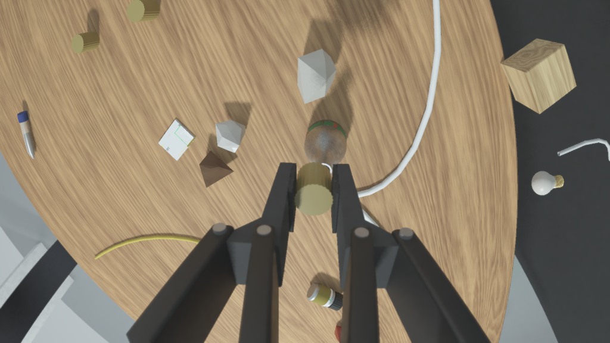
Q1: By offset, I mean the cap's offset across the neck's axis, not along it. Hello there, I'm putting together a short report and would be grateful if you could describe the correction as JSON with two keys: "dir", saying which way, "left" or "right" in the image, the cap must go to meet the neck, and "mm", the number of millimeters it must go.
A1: {"dir": "right", "mm": 5}
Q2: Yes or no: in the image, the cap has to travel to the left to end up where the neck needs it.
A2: No
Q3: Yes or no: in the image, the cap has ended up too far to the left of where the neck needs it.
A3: Yes
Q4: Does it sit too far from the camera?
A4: No.
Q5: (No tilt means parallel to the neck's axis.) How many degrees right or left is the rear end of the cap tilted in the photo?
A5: 3° right.
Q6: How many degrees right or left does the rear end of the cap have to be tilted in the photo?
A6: 3° left.
